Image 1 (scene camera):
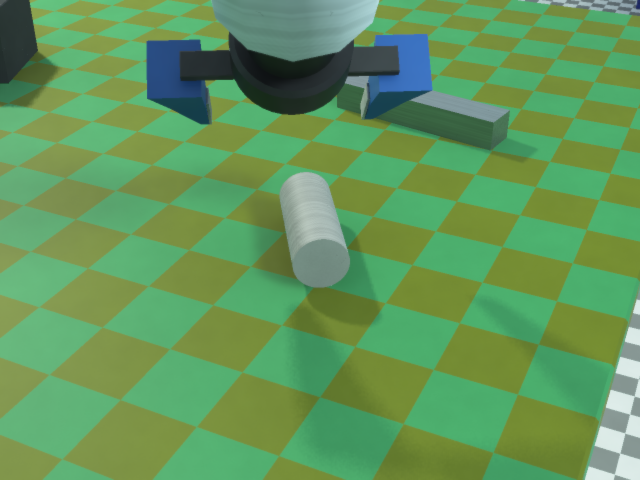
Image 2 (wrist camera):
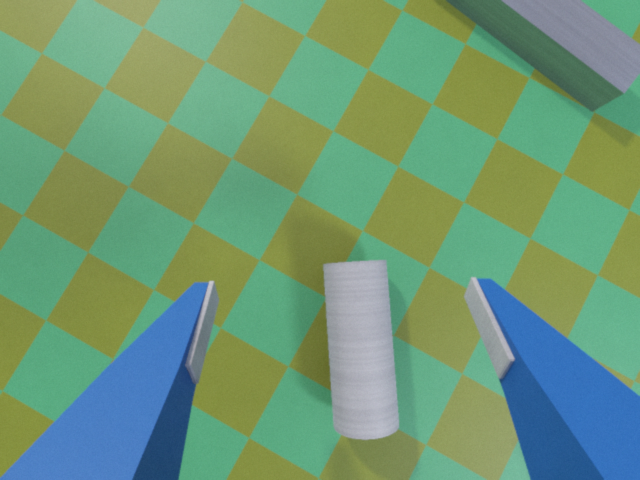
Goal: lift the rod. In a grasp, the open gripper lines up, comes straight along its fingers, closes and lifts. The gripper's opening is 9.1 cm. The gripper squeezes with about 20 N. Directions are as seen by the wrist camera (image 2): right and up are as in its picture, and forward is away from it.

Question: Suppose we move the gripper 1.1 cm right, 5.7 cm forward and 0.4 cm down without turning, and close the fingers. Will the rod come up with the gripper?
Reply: Yes.

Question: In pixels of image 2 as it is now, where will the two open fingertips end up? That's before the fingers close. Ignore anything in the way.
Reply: (270, 283) and (444, 280)
